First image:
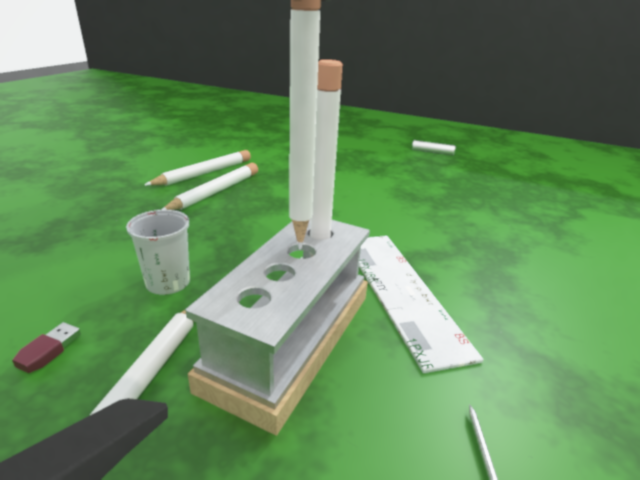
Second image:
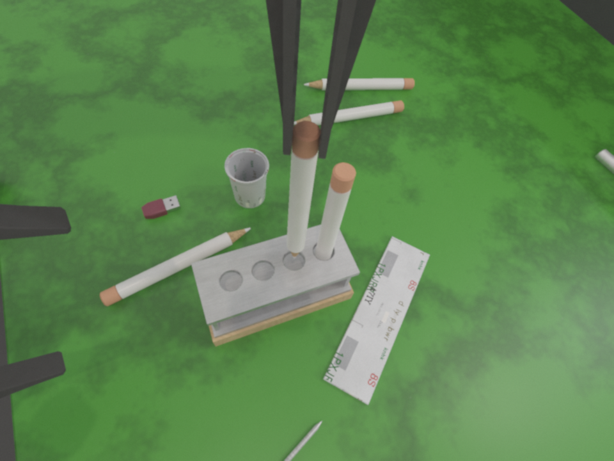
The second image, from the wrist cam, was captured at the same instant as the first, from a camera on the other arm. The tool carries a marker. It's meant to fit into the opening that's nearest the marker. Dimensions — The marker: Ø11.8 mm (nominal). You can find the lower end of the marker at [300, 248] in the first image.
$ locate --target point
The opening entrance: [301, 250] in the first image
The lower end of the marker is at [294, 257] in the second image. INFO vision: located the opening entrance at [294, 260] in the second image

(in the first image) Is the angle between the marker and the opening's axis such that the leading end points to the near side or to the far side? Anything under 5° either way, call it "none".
none
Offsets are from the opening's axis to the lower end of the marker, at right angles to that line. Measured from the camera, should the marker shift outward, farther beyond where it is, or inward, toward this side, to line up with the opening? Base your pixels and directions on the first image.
Inward
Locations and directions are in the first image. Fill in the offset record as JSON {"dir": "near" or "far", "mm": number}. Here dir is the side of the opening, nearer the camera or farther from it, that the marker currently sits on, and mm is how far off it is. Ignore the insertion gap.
{"dir": "far", "mm": 1}
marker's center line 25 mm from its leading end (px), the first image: [300, 207]
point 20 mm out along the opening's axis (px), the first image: [302, 217]
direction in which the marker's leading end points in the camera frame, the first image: [-0.04, 0.86, 0.51]
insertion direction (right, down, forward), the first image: [-0.05, 0.86, 0.51]
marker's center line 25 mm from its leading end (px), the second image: [296, 241]
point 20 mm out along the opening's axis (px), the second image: [295, 247]
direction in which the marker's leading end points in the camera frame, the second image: [-0.07, 0.49, 0.87]
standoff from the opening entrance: 0 mm
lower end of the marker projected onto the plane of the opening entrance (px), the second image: [294, 257]
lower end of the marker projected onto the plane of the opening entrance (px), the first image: [300, 249]
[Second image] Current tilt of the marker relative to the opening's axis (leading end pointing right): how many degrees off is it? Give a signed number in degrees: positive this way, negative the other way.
0.3
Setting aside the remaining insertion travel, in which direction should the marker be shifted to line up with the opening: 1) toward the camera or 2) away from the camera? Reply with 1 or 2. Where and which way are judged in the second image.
1
